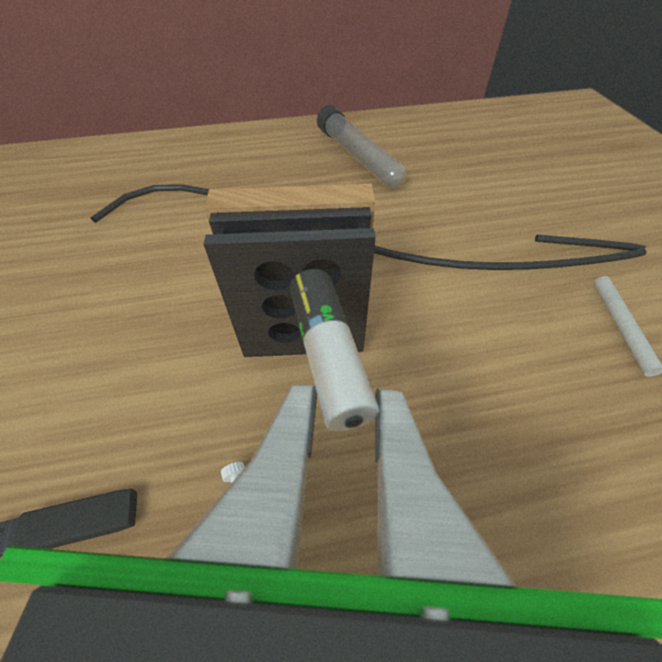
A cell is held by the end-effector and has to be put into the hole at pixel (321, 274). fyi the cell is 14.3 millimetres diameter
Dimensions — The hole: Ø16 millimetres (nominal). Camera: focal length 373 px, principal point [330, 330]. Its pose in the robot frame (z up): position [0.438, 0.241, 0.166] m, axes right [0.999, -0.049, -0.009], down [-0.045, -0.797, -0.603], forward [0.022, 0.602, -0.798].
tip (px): [310, 284]
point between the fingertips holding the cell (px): [346, 390]
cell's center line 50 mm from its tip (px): [353, 419]
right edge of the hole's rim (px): [341, 273]
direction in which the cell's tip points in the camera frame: [-0.25, -0.77, 0.59]
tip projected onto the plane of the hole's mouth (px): [309, 244]

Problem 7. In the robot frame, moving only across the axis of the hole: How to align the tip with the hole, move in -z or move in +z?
-z

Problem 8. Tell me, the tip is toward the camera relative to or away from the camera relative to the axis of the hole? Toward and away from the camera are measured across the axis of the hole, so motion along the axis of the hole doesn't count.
toward

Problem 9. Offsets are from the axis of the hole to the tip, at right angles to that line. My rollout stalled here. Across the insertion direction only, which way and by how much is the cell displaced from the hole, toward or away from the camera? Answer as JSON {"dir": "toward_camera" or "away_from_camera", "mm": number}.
{"dir": "toward_camera", "mm": 16}

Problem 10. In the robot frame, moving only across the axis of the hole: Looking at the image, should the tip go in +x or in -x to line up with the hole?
+x

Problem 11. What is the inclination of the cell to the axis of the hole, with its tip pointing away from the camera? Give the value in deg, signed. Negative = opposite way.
0.6

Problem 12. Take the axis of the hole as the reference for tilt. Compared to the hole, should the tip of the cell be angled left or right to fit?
Right.

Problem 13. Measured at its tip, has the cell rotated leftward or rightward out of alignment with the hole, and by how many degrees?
Leftward, 11.7°

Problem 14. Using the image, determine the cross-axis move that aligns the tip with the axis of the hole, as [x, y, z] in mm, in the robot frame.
[4.1, 0.0, -15.7]

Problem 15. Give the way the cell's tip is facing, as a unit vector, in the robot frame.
[-0.20, 0.98, -0.01]
